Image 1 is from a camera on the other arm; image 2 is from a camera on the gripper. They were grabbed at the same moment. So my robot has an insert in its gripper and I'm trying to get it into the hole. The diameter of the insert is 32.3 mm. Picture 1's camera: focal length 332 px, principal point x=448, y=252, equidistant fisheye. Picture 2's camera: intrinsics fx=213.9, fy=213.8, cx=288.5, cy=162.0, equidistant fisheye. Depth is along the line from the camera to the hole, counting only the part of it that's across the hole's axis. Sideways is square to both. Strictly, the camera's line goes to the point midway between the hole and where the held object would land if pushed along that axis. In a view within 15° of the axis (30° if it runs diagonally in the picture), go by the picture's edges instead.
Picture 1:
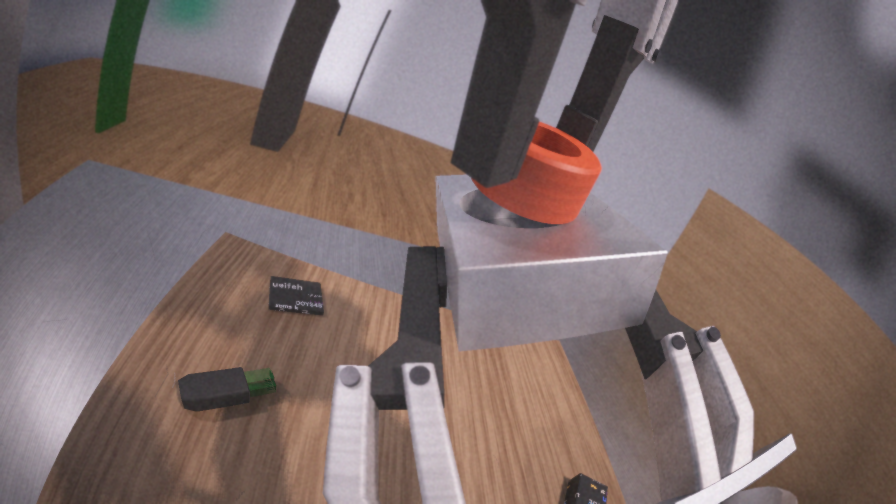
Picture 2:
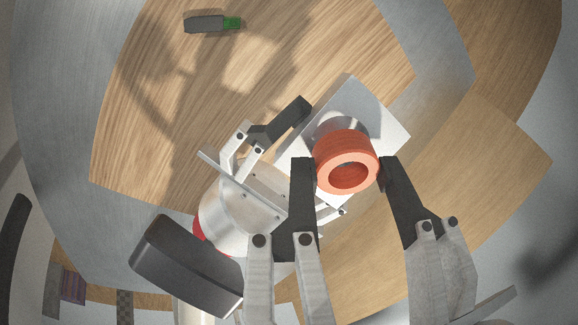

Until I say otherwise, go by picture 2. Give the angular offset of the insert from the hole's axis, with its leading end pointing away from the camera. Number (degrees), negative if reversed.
-18
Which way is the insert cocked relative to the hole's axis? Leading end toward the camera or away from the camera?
toward
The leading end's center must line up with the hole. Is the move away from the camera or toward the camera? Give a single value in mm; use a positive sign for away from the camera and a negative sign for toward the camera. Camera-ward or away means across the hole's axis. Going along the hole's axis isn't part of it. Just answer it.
-2
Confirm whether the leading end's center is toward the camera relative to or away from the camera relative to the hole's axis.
away
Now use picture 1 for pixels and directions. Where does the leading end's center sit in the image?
x=525, y=187
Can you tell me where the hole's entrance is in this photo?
x=518, y=203
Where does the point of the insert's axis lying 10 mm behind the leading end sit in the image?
x=539, y=155
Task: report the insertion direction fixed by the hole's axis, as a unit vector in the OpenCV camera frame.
[0.02, 0.88, 0.48]
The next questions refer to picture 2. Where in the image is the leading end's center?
x=342, y=153
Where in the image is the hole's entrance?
x=340, y=146
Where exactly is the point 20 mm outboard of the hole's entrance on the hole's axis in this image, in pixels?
x=349, y=162
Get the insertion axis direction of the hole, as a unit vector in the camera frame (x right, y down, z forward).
[0.02, -0.44, 0.90]
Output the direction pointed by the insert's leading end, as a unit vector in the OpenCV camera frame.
[-0.02, -0.71, 0.71]
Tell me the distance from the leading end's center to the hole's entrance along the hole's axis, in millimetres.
5
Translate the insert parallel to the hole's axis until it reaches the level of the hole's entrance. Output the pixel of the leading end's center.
x=340, y=149
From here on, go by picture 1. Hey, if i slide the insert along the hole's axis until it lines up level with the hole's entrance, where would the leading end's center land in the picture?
x=524, y=205
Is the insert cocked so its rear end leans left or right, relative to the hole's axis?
right
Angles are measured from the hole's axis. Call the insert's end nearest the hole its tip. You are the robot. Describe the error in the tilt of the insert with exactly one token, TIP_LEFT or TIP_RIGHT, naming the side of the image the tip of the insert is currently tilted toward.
TIP_LEFT
